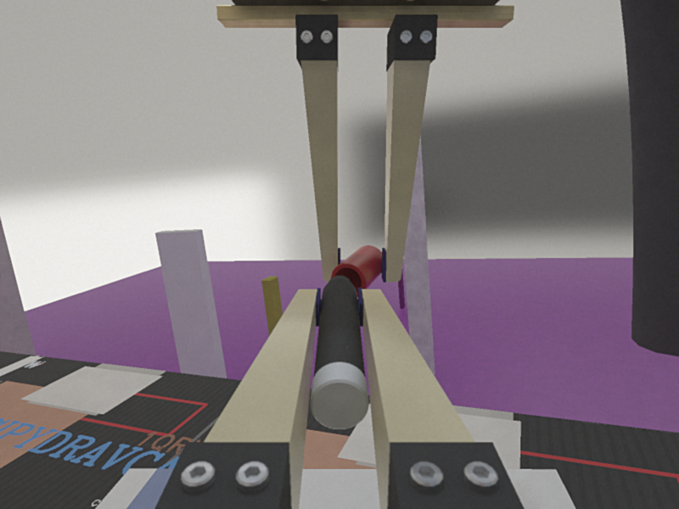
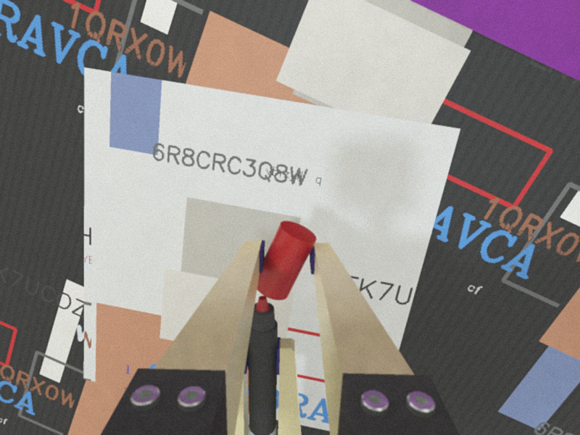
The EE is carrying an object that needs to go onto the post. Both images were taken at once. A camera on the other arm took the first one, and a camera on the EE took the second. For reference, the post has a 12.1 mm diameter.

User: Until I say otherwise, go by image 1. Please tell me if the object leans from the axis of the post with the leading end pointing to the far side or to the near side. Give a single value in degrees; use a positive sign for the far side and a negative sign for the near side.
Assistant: 0

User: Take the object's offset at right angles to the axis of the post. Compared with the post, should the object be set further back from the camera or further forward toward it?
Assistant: Further forward

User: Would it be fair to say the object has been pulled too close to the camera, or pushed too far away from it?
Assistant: pushed

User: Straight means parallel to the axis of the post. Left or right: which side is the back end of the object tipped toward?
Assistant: Right
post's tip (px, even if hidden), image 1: (339, 282)
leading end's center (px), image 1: (347, 281)
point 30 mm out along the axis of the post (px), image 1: (339, 262)
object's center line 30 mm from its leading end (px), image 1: (368, 262)
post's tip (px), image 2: (262, 297)
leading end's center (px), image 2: (271, 288)
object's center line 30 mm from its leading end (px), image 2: (297, 233)
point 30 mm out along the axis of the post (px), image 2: (262, 238)
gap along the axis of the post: 0.45 cm
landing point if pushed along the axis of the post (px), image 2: (270, 296)
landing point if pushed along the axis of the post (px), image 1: (348, 285)

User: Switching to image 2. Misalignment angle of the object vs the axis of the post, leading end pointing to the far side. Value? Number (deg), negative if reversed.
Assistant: 2

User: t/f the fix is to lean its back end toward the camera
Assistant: false
